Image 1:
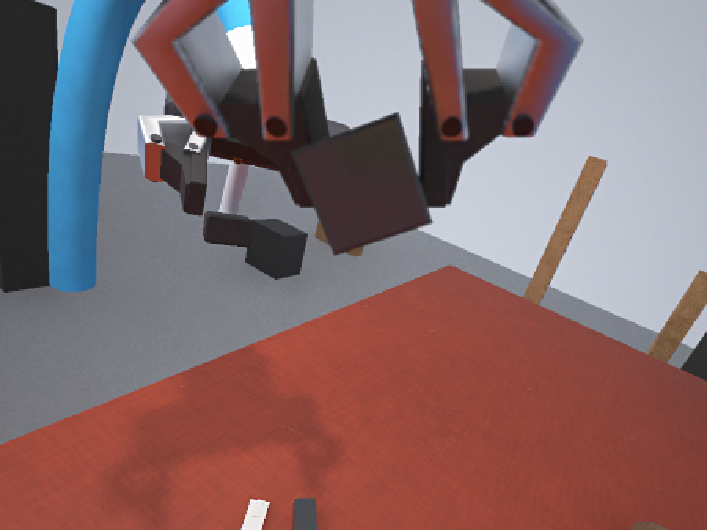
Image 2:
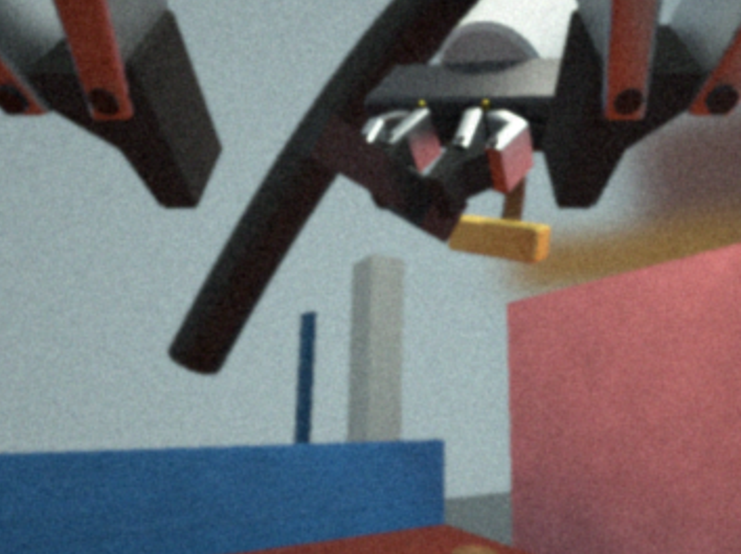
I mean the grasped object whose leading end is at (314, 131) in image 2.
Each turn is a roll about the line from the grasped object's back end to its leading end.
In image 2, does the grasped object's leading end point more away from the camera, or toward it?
Toward
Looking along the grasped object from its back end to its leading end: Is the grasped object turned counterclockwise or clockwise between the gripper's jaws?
Counterclockwise
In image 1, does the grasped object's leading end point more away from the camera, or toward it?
Away
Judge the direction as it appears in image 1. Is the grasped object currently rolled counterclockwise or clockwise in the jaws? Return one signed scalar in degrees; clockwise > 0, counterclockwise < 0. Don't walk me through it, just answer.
-19
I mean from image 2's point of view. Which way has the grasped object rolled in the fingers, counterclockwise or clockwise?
Clockwise
